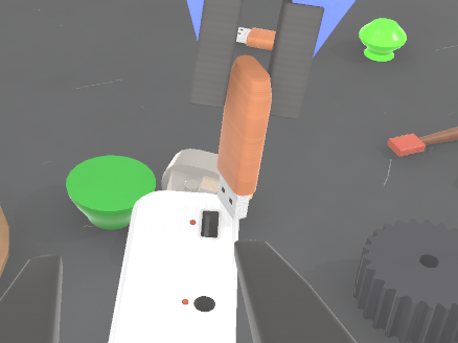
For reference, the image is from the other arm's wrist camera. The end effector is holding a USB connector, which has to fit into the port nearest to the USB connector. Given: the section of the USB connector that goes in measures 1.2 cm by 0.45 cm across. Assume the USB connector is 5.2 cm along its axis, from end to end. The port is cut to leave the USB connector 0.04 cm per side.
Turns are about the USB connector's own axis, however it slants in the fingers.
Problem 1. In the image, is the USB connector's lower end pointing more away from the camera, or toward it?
away

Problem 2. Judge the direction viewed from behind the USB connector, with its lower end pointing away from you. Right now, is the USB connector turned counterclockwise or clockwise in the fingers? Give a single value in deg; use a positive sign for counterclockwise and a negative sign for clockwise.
30
